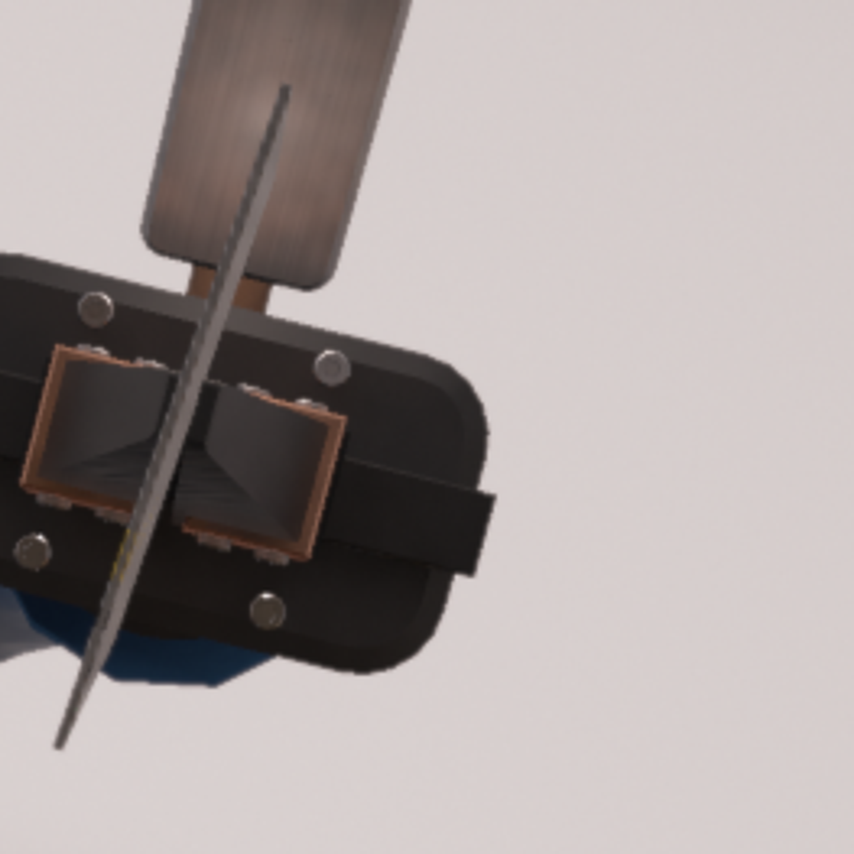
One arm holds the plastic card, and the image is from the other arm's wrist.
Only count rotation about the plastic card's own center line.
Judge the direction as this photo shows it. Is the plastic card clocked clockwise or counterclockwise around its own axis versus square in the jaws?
clockwise
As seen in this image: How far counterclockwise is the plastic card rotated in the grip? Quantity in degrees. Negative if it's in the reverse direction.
-5
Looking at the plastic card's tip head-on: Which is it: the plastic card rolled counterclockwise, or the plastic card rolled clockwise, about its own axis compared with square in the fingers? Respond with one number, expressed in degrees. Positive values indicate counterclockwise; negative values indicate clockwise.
-5
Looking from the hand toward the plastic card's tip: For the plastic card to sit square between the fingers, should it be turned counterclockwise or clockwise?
clockwise
